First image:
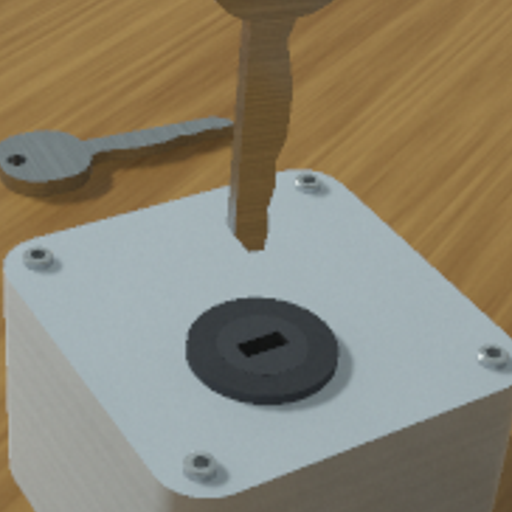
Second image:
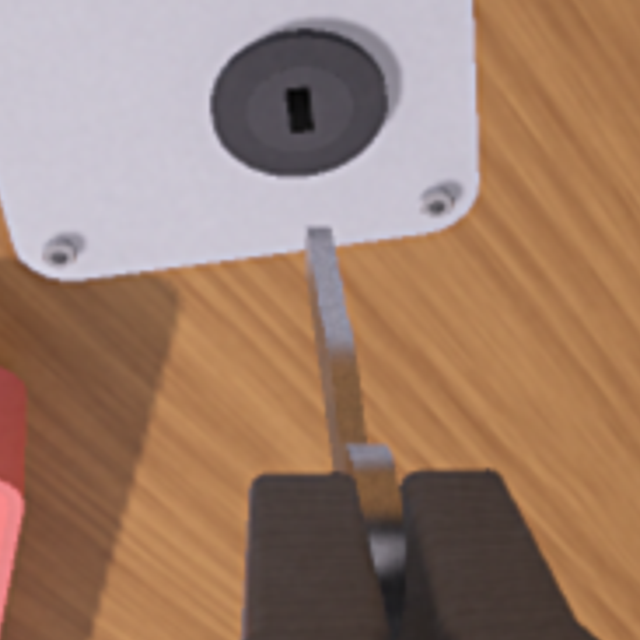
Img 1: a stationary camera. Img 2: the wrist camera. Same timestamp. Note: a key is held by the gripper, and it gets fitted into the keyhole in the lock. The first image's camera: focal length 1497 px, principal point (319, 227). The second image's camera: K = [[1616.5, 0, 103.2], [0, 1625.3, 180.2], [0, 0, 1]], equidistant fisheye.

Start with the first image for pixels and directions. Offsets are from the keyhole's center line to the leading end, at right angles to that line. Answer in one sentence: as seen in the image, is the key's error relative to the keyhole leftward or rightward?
Its error is leftward.

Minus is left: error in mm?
-2.5 mm

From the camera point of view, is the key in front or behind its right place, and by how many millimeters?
In front, 1.7 mm

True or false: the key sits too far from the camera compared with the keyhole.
False

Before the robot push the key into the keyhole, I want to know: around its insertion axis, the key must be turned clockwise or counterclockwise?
Counterclockwise

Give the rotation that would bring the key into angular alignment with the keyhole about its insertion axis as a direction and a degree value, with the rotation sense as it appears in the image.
anticlockwise 10 deg
